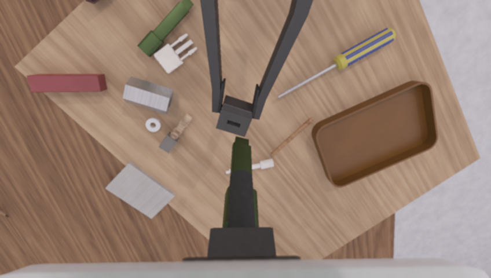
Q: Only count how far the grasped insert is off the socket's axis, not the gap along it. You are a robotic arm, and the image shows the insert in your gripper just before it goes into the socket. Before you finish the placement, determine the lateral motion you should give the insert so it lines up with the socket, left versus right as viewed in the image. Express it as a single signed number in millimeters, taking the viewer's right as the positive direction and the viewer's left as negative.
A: -7.7 mm
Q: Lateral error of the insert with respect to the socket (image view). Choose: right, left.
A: Right
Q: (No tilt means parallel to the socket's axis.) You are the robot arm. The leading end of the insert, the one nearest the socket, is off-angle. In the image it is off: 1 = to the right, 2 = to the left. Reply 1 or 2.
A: 2
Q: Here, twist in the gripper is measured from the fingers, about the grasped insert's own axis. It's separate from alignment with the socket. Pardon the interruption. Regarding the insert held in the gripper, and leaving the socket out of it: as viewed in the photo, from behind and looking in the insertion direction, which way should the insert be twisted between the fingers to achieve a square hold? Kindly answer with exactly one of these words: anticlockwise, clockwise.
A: anticlockwise
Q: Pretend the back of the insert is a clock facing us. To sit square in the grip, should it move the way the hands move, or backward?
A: It should move backward, 17°.
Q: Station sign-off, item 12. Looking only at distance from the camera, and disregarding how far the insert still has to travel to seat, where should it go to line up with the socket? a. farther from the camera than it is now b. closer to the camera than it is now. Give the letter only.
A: b
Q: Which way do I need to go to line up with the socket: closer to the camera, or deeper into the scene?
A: Closer to the camera.
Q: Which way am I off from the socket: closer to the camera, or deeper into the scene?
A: Deeper into the scene.
